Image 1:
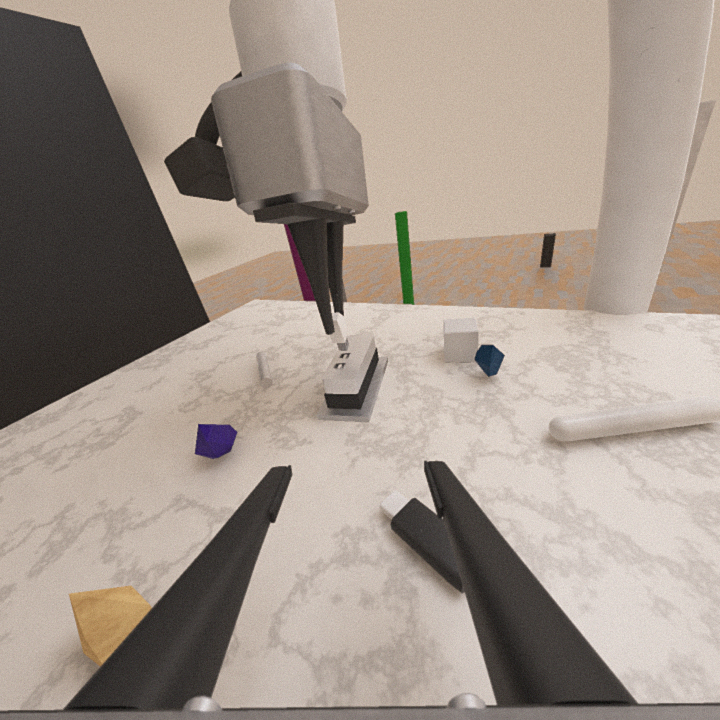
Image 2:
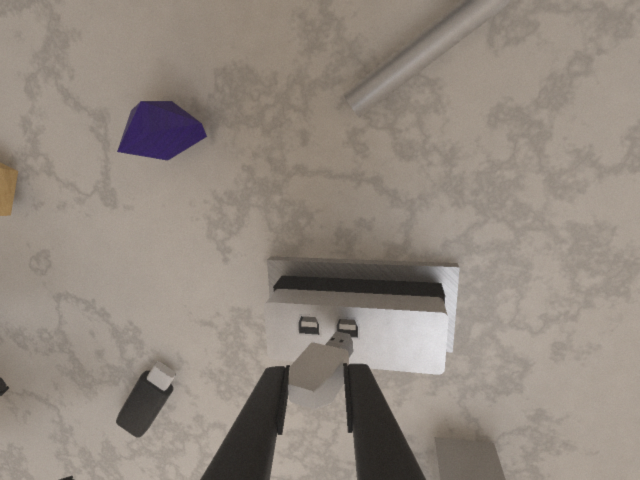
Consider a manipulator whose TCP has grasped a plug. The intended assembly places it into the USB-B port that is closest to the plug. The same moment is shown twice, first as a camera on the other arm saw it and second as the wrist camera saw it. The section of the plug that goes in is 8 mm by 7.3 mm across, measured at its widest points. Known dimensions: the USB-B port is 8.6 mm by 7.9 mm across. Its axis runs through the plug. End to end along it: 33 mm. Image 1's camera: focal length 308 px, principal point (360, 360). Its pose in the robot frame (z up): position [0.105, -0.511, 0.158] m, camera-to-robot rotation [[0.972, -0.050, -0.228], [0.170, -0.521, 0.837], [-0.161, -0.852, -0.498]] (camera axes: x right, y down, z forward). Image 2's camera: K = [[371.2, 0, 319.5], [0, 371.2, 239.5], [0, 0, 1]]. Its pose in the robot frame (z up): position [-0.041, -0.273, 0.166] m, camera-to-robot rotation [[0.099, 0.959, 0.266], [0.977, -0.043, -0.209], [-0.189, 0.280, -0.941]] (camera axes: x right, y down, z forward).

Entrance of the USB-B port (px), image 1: (344, 355)
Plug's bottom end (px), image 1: (343, 347)
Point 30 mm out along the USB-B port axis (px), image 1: (337, 323)
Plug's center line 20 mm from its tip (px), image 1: (338, 329)
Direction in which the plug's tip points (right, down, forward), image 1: [0.19, 0.68, 0.71]
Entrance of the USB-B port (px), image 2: (347, 328)
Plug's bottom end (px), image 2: (343, 340)
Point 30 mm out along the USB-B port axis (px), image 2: (336, 374)
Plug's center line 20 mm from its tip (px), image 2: (320, 371)
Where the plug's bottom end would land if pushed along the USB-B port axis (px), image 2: (346, 330)
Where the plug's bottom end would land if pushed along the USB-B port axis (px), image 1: (345, 356)

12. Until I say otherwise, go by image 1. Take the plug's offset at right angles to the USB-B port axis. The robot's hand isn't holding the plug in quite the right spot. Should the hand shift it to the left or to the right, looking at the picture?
It should shift it to the left.

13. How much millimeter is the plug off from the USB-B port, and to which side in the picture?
0.7 mm to the right

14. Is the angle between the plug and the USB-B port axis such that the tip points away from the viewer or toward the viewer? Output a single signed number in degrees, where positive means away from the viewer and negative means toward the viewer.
15

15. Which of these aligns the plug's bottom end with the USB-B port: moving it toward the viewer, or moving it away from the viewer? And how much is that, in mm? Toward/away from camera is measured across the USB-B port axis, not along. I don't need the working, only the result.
Away, 0.8 mm

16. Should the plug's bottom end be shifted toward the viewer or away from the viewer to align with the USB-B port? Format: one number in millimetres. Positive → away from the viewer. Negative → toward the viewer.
0.8

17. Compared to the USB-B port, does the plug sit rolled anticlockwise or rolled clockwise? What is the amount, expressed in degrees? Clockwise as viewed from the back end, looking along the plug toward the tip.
Anticlockwise, 1 degree

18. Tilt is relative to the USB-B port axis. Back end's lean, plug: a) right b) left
b

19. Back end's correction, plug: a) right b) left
a
